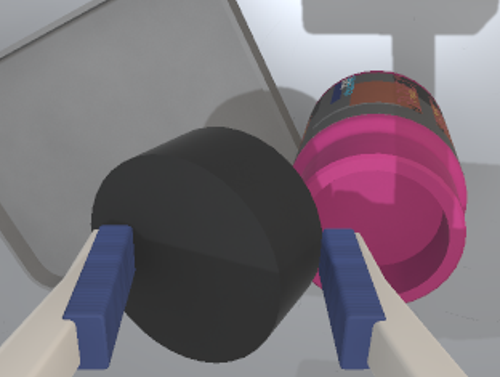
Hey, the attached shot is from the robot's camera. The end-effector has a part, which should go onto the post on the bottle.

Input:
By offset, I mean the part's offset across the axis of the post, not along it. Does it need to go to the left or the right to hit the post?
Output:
right

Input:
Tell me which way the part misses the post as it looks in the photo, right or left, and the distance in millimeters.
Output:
Left, 42 millimeters

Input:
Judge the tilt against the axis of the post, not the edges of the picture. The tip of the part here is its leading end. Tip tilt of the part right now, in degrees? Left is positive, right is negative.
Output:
-17°

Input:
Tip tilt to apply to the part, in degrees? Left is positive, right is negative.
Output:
+17°
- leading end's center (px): [230, 222]
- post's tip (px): [373, 236]
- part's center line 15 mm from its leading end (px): [201, 244]
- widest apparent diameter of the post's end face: 172 px
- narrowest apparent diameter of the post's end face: 147 px
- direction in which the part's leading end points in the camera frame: [0.47, -0.32, 0.82]
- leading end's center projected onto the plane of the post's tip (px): [237, 209]
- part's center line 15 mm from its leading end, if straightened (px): [217, 249]
